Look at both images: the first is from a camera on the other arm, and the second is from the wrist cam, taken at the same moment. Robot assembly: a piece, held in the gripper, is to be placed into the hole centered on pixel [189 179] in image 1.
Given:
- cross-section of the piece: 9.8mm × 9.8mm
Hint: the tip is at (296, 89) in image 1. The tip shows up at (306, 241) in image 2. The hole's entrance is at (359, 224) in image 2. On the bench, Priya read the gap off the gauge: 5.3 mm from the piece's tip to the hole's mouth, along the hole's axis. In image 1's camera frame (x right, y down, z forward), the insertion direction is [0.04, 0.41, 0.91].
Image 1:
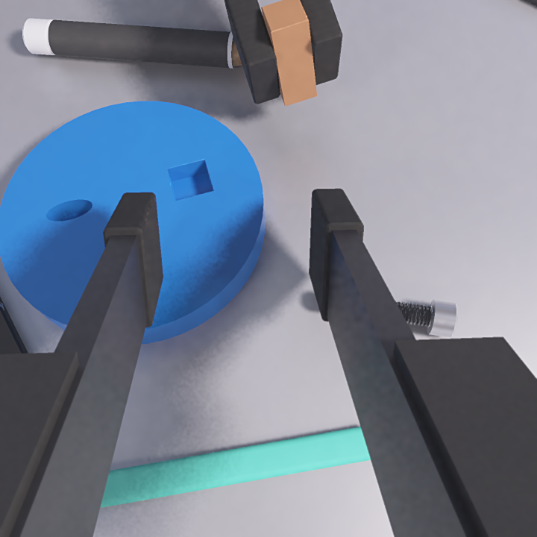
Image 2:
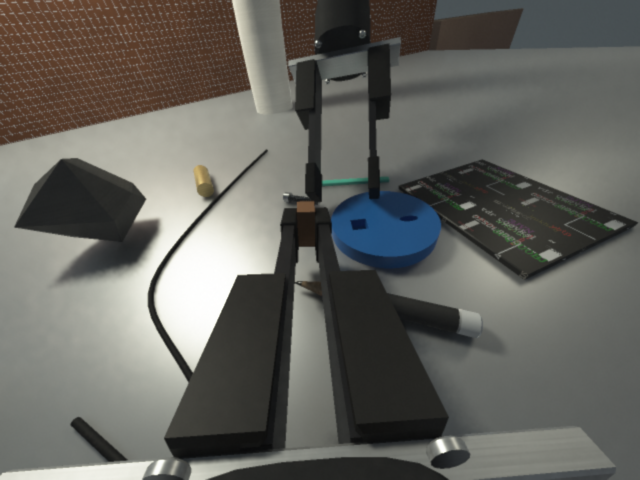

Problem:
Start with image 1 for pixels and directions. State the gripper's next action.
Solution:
Swing the piece's back end 7 deg right, pivoting on its tip. Move the piece 34 mm left and 23 mm towards the camera. Then slide it straight in.
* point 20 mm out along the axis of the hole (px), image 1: (176, 135)
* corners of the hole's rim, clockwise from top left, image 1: (167, 168), (204, 159), (213, 190), (174, 200)
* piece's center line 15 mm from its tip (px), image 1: (290, 51)
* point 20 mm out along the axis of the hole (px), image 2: (360, 200)
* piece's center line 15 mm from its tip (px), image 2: (306, 223)
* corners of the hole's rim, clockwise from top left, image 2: (350, 220), (365, 218), (369, 228), (353, 230)
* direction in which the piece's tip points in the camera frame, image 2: [-0.02, 0.71, 0.70]
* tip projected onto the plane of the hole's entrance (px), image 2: (307, 247)
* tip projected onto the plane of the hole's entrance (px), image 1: (296, 102)
